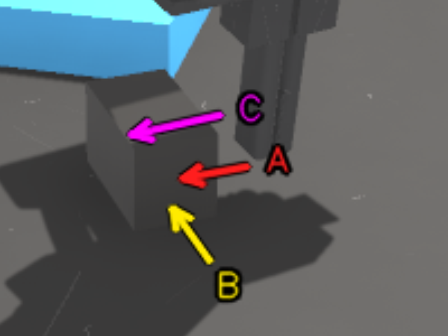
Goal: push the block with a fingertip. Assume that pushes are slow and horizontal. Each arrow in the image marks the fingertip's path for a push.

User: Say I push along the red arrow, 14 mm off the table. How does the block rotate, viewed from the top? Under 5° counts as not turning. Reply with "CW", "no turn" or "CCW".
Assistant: CW
